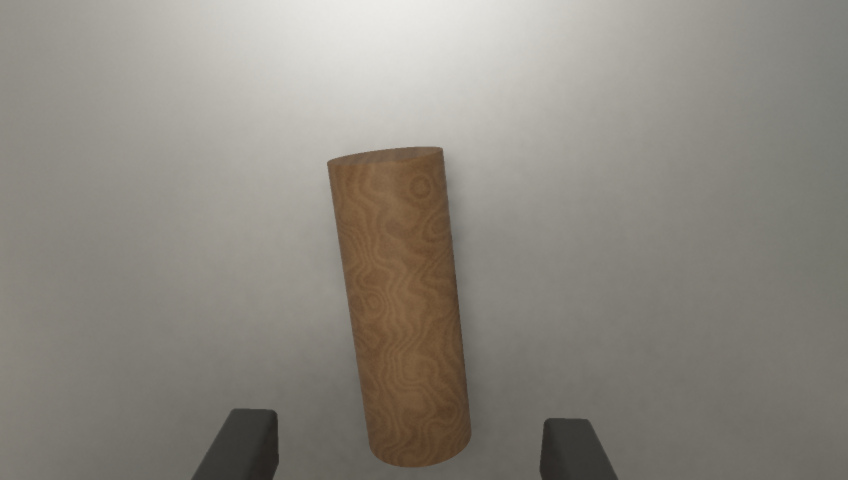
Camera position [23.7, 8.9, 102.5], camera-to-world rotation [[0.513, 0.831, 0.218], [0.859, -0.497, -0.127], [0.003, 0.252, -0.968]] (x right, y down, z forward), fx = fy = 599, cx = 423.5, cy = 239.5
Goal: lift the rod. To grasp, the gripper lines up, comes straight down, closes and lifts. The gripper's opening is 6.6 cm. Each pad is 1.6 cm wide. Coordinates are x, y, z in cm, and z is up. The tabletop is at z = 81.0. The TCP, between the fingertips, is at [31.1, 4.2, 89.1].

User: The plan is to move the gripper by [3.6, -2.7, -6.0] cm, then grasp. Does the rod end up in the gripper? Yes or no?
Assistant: No

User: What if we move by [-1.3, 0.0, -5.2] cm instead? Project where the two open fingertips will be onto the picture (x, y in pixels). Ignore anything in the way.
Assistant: [294, 317] and [492, 324]

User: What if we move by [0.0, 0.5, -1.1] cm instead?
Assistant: [303, 403] and [547, 411]

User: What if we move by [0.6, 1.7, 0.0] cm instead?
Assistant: [351, 422] and [612, 430]

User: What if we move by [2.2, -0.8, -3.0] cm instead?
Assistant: [320, 445] and [533, 452]
